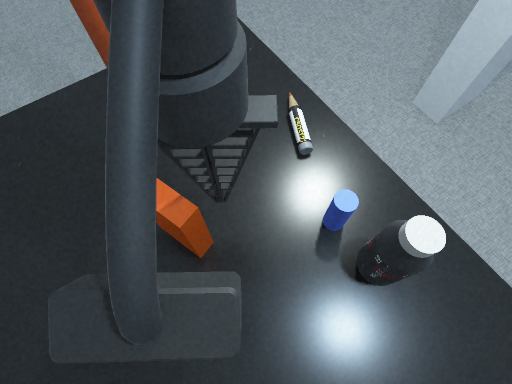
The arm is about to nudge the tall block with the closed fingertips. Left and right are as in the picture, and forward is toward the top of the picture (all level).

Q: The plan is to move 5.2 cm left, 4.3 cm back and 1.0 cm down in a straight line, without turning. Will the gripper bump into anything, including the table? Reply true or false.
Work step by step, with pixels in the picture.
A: Path of the gripper's tip: (221, 200) to (161, 249)
Height above the table: 6.6 cm to 5.6 cm
After 1.5 cm, a finger hits the tall block at (184, 197).
Answer: true
